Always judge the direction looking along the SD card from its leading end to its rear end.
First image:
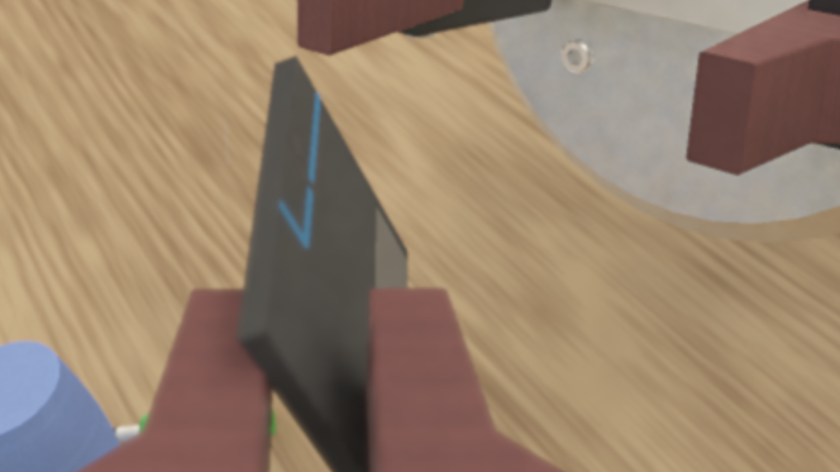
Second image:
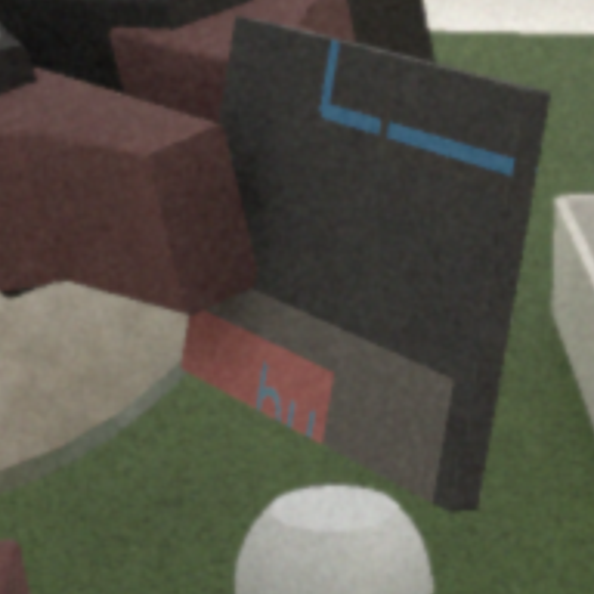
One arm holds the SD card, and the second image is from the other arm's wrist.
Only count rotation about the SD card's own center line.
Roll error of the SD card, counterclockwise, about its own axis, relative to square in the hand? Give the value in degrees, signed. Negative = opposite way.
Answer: -25
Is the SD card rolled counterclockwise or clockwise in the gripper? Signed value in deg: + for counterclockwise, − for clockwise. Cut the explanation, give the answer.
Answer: -25
